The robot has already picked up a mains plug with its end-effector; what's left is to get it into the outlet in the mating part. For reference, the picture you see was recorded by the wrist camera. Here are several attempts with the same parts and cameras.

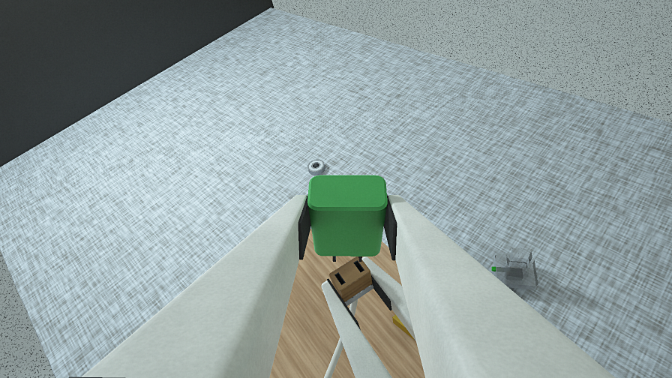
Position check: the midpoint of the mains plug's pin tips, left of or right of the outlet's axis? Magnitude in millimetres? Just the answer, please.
Right, 1.1 mm
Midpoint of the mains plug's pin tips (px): (347, 256)
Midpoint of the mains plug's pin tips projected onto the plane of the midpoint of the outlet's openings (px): (353, 278)

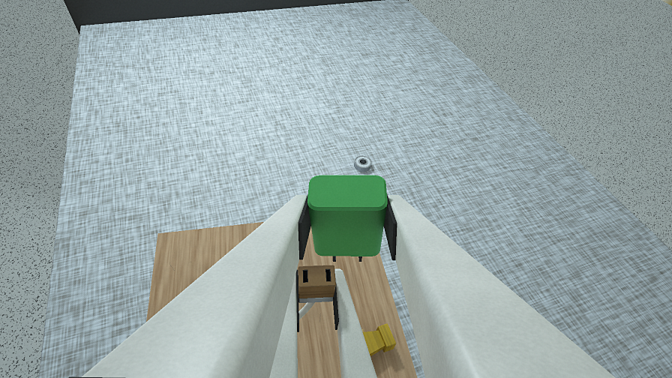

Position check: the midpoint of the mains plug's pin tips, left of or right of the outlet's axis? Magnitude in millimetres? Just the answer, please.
Right, 14.2 mm
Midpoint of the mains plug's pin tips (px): (347, 256)
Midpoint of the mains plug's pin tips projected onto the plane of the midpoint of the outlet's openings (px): (342, 279)

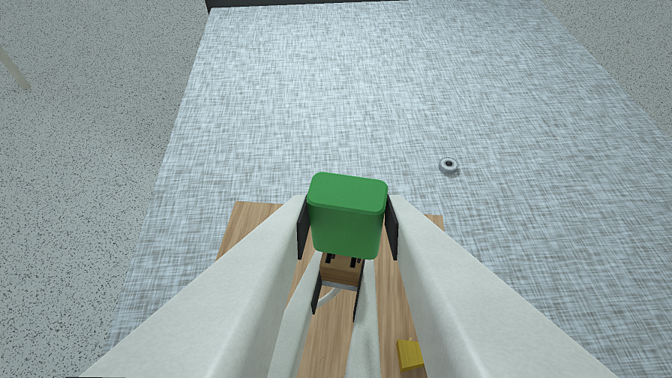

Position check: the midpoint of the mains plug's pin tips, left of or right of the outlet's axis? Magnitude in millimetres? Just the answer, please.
Right, 2.9 mm
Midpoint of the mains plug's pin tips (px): (346, 255)
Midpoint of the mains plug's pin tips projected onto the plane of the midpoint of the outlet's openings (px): (346, 260)

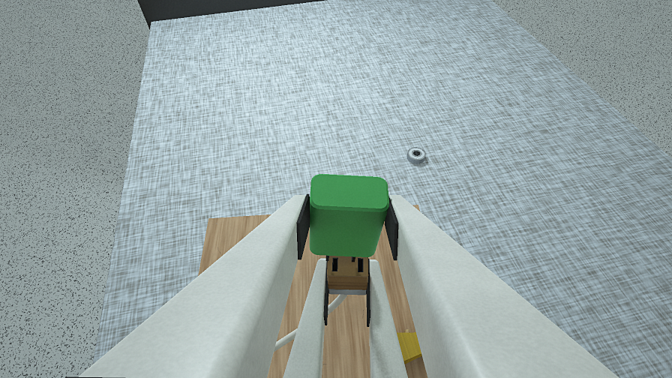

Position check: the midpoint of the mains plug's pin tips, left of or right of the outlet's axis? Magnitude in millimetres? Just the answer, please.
Left, 3.7 mm
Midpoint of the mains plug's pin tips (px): (340, 256)
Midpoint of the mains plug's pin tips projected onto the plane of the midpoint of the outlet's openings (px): (340, 259)

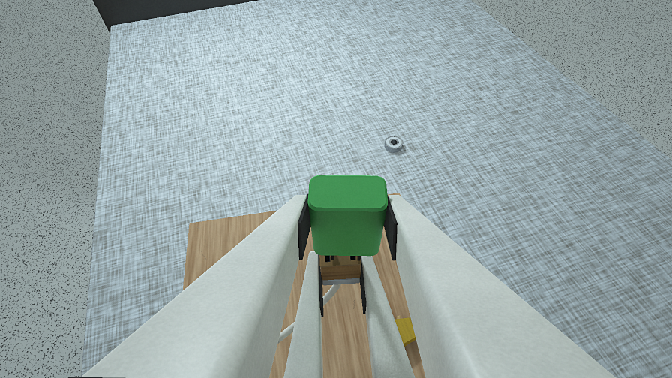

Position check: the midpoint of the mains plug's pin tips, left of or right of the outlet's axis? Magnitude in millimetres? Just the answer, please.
Right, 3.0 mm
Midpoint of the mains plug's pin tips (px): (345, 255)
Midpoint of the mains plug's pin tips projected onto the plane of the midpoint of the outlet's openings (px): (345, 255)

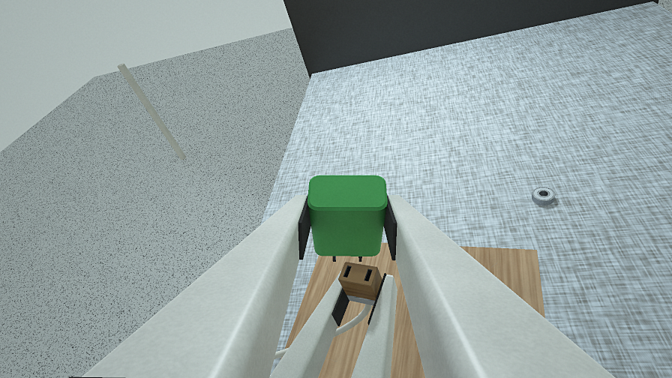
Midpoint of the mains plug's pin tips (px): (347, 256)
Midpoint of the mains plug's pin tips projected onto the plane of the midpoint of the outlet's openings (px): (360, 284)

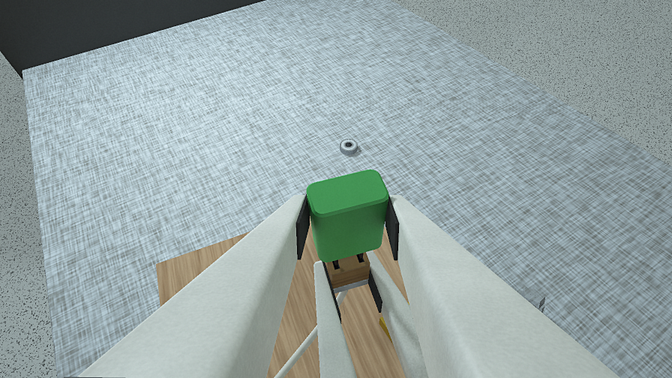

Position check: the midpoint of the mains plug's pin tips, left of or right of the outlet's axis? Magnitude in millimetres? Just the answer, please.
Left, 0.1 mm
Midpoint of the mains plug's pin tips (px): (347, 256)
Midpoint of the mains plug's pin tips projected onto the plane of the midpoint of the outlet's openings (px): (347, 258)

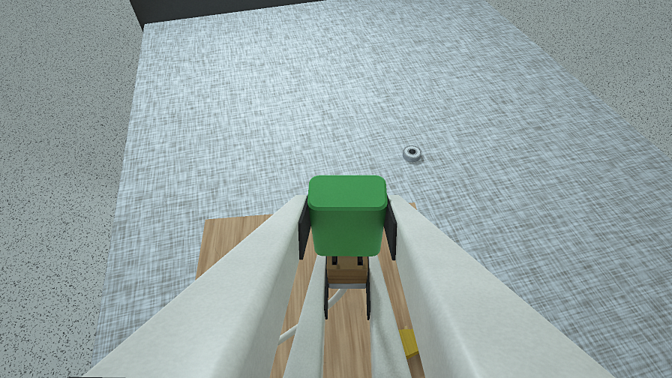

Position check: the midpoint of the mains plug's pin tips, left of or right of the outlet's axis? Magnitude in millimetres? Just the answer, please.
0.0 mm
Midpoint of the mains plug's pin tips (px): (347, 256)
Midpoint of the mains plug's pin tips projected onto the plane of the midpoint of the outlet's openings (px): (347, 258)
